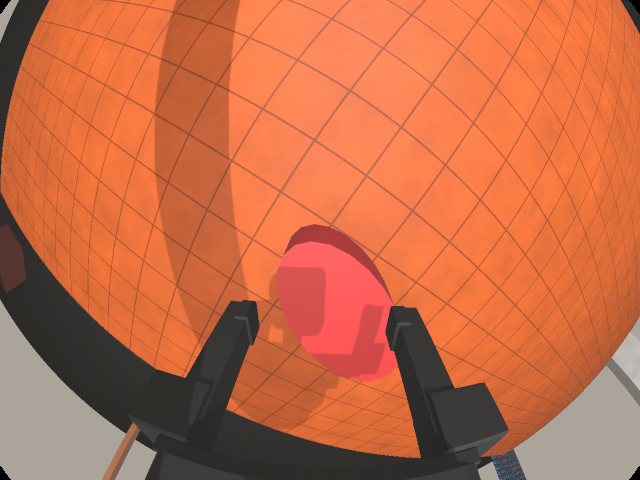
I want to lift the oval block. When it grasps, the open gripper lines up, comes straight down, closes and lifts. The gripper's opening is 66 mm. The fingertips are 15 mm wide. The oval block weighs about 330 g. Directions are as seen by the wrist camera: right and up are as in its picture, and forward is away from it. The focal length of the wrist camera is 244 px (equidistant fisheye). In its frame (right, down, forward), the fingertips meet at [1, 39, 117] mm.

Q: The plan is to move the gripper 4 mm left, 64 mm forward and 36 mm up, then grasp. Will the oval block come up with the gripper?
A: No.

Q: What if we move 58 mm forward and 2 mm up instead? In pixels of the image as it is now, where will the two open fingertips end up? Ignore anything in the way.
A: [277, 289] and [366, 292]

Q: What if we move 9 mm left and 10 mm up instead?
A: [240, 295] and [371, 302]

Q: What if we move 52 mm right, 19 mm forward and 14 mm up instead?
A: [355, 282] and [457, 281]

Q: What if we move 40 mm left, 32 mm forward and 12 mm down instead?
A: [214, 314] and [310, 323]

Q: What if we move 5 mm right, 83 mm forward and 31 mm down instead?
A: [289, 320] and [366, 322]

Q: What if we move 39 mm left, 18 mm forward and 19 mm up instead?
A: [203, 271] and [311, 278]

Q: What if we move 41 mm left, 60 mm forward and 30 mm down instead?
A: [229, 325] and [310, 333]

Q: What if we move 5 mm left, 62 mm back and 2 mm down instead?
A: [195, 379] and [426, 392]
